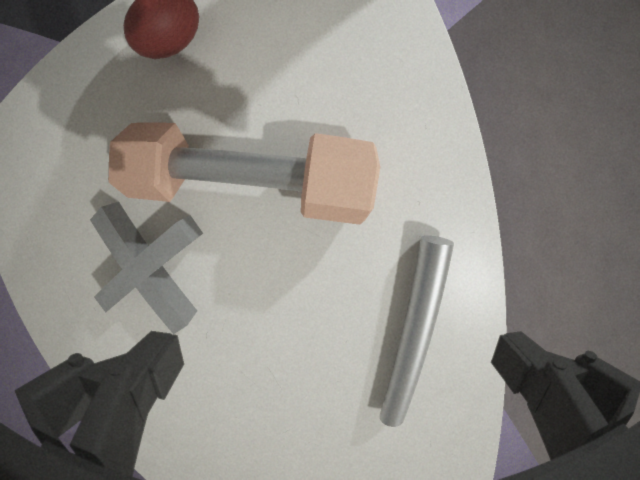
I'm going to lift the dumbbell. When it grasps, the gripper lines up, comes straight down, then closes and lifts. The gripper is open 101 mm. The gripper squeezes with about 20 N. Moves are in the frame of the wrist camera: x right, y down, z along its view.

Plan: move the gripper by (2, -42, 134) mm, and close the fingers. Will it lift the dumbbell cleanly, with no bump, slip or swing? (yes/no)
no
